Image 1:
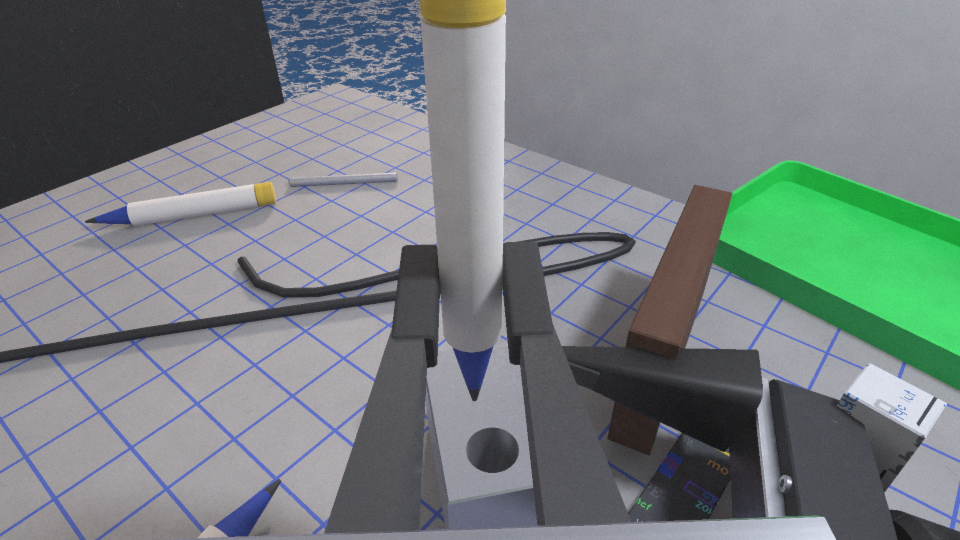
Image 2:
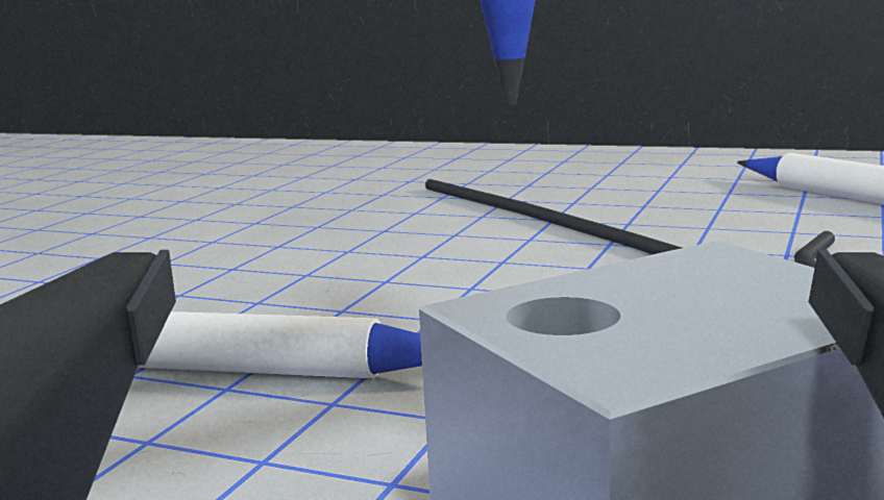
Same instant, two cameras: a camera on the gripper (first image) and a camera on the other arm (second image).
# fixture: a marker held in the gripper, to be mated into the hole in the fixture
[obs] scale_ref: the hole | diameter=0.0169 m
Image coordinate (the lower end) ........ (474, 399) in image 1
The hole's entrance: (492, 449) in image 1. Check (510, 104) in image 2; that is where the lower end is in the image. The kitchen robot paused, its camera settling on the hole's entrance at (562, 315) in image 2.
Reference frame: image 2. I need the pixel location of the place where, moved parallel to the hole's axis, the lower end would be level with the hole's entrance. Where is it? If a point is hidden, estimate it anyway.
(517, 309)
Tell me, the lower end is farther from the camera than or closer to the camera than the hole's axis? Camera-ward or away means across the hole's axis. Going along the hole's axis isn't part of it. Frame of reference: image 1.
closer
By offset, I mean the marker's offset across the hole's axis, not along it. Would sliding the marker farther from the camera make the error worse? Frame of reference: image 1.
No
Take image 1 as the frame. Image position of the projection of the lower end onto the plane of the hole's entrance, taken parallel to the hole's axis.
(476, 464)
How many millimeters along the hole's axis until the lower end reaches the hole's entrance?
31.2 mm
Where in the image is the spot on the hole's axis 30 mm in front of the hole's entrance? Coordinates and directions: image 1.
(492, 387)
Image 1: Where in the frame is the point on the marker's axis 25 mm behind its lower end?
(472, 335)
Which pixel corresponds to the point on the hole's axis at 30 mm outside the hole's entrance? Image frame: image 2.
(559, 113)
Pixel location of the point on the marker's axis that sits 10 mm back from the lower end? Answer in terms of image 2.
(508, 33)
